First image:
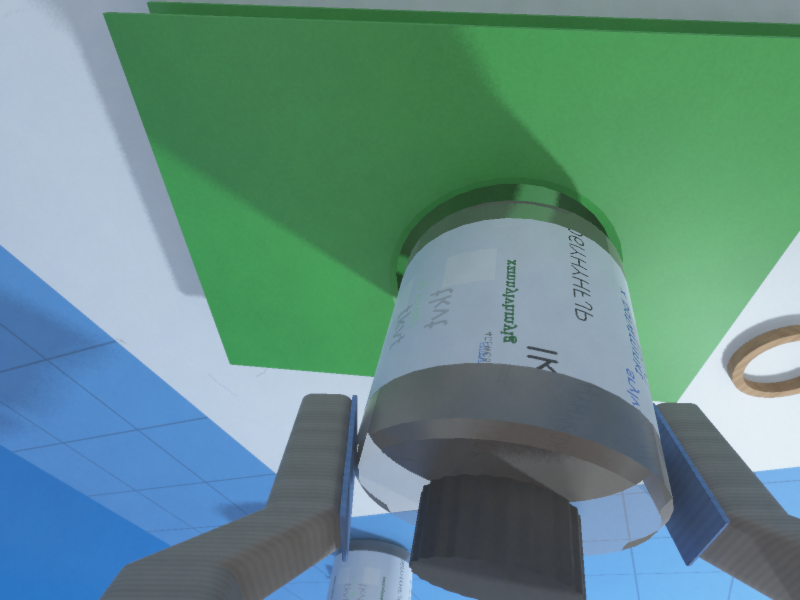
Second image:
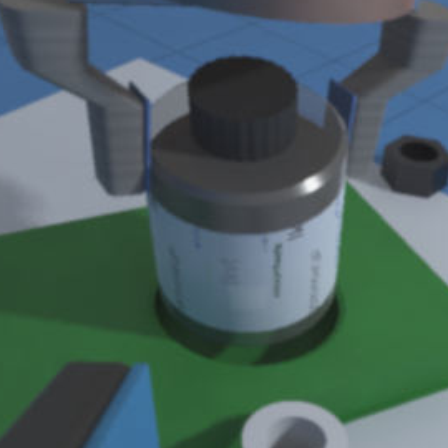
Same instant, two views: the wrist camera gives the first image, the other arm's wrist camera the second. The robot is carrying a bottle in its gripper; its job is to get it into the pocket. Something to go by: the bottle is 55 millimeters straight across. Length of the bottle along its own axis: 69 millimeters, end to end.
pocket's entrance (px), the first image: (500, 283)
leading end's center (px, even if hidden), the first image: (508, 284)
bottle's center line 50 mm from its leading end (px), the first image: (499, 467)
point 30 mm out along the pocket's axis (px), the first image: (511, 365)
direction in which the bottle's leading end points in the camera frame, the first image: [0.20, -0.72, 0.67]
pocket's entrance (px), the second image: (248, 300)
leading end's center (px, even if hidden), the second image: (248, 284)
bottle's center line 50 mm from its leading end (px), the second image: (244, 152)
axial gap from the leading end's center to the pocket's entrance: 4.0 mm
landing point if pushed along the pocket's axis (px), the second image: (247, 294)
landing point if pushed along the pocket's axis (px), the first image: (507, 275)
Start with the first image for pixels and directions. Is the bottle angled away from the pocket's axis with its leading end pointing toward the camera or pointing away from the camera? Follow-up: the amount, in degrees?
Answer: toward, 4°
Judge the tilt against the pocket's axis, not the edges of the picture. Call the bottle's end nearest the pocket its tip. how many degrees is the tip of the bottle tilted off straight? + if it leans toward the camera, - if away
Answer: +4°
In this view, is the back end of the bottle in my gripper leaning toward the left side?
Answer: Yes
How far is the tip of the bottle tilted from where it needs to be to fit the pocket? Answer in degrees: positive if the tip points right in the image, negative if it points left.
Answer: +8°
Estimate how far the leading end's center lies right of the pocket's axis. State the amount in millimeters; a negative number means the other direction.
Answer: 2.0
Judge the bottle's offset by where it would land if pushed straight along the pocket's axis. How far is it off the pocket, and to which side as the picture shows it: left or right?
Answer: 2.0 mm to the right
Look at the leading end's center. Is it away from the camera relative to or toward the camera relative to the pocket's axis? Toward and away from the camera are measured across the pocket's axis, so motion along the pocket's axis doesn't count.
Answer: toward
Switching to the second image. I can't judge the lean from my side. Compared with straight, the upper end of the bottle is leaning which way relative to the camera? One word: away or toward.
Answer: toward
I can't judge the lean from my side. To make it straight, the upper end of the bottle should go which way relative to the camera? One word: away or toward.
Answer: away
